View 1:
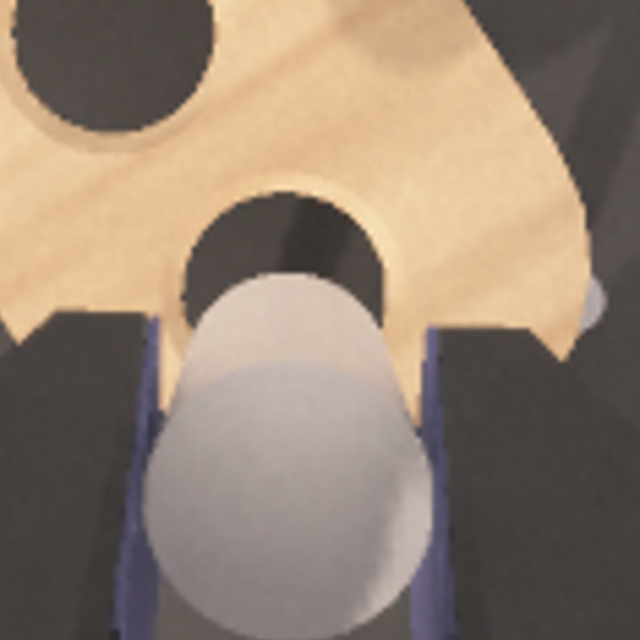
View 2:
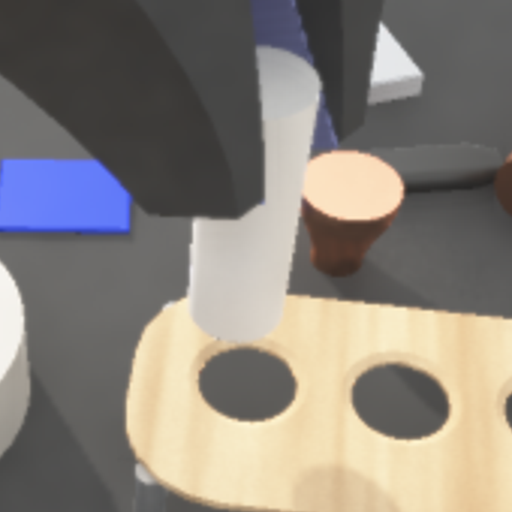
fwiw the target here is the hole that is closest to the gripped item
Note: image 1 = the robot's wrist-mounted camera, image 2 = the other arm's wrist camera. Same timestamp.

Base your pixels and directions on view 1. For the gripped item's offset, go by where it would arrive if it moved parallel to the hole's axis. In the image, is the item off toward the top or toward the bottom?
Bottom
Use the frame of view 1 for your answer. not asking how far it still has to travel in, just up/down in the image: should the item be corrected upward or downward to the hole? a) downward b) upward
b
